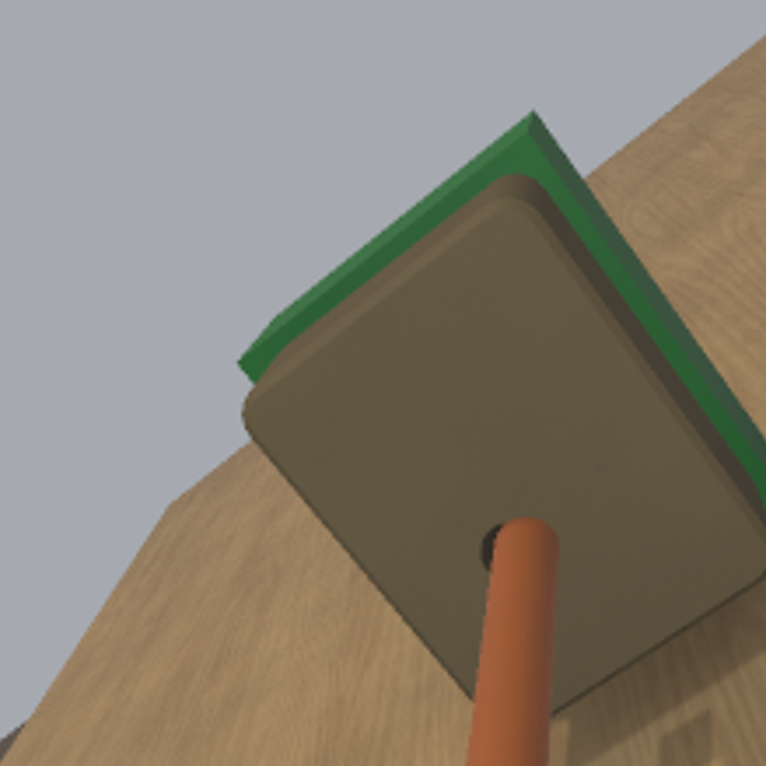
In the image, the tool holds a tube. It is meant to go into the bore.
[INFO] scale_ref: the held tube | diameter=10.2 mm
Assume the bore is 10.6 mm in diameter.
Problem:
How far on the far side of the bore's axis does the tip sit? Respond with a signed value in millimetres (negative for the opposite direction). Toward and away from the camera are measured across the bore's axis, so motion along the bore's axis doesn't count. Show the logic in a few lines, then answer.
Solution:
Tip at [527, 546], bore at [512, 552]
Gap along the axis ≈ 8.7 mm
Pushed straight in, it lands at [528, 527]
Its miss has a component of 26.3 px closer to the camera
Scale that way ≈ 5.76 px/mm
Offset = 26.3 / 5.76 = 4.6 mm
Answer: -4.6
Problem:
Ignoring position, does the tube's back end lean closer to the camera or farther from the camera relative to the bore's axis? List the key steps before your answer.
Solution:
If it were straight, the tube would be seen about 21° from end-on
It's seen about 27° from end-on
Its back end leans 27 - 21 = 6° farther from the camera, so its tip points closer to the camera
Answer: farther
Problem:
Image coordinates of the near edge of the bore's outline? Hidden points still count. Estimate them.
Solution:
[515, 522]
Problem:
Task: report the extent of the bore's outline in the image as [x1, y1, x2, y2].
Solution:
[480, 521, 544, 582]
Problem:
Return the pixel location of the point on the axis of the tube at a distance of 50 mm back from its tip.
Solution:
[511, 719]
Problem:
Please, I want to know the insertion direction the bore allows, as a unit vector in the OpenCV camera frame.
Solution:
[0.06, -0.43, 0.90]
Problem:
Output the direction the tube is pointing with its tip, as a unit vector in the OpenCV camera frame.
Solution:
[0.06, -0.53, 0.85]
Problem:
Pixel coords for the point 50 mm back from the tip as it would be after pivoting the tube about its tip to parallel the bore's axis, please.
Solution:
[513, 682]
